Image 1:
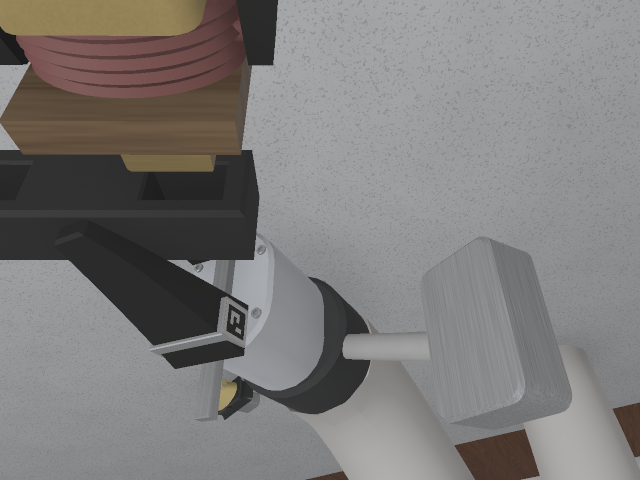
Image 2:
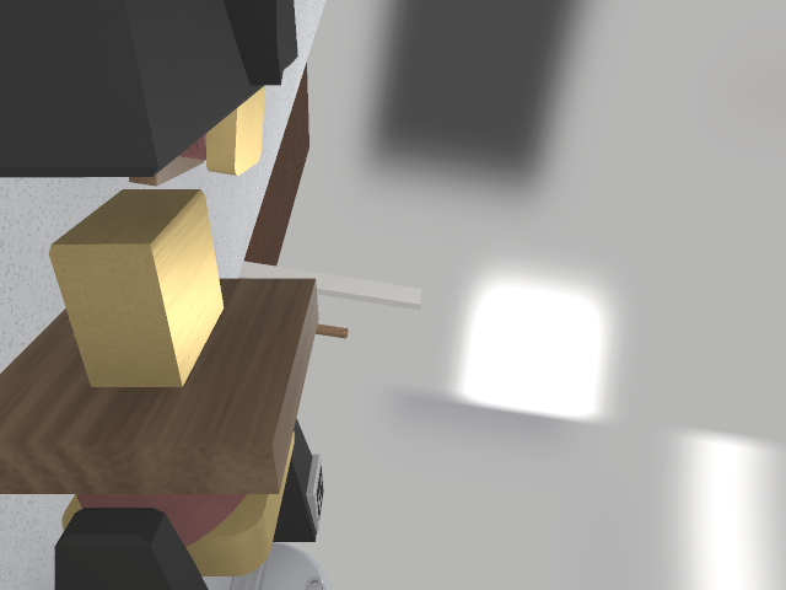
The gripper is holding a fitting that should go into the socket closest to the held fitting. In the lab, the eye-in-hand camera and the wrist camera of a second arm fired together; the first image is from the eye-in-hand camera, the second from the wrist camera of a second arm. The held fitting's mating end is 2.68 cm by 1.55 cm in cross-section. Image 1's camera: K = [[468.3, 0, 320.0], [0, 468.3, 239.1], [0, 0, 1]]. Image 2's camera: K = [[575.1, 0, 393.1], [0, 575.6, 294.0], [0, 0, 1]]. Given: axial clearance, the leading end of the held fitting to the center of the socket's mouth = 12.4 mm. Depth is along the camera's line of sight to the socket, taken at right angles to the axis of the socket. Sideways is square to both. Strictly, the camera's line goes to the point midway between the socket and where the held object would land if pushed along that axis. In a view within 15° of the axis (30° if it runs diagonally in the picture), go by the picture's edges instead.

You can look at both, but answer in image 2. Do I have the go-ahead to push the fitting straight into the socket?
Yes. It's lined up and straight, so push it straight in.
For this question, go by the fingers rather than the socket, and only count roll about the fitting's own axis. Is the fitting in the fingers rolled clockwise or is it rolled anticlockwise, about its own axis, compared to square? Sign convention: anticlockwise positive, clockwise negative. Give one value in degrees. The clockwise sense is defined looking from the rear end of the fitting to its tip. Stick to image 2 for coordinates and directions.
0
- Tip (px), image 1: (175, 154)
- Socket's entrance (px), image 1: (184, 180)
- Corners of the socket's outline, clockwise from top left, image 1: (149, 162), (227, 163), (221, 198), (140, 198)
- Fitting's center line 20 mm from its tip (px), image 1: (158, 105)
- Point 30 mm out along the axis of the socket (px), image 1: (160, 111)
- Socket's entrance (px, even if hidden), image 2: (117, 139)
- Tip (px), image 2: (134, 213)
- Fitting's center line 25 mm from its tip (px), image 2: (163, 338)
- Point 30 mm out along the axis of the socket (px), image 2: (155, 304)
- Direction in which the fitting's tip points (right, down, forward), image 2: [0.00, -0.88, -0.48]
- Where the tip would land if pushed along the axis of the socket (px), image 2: (117, 139)
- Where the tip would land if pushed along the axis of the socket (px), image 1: (184, 180)
